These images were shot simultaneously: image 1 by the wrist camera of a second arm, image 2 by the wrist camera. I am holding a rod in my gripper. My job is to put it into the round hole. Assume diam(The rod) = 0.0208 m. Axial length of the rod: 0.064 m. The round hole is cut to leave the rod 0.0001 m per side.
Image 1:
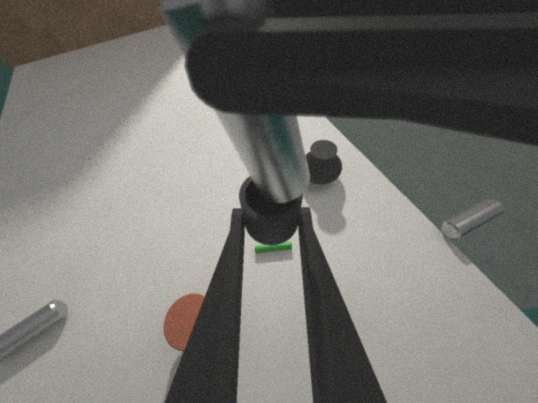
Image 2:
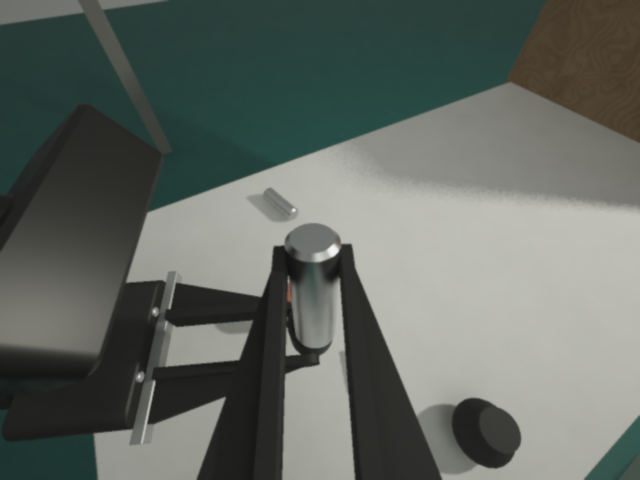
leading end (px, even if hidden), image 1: [284, 183]
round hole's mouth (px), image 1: [270, 193]
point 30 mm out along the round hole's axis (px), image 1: [269, 135]
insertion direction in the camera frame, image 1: [0.02, 0.54, 0.84]
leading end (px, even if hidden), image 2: [315, 330]
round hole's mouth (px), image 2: [311, 323]
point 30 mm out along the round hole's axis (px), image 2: [309, 303]
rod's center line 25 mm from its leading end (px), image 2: [314, 301]
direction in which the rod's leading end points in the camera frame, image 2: [0.01, 0.74, 0.67]
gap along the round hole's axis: 4 mm
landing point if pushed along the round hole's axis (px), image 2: [315, 333]
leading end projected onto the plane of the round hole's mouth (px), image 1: [283, 189]

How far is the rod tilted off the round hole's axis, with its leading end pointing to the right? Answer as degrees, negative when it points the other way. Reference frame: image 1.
+14.9

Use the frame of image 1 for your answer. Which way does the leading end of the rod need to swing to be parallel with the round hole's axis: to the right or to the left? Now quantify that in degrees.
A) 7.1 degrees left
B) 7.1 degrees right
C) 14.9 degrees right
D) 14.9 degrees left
D

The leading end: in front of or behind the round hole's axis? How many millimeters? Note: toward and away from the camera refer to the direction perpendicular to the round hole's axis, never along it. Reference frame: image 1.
behind, 2 mm
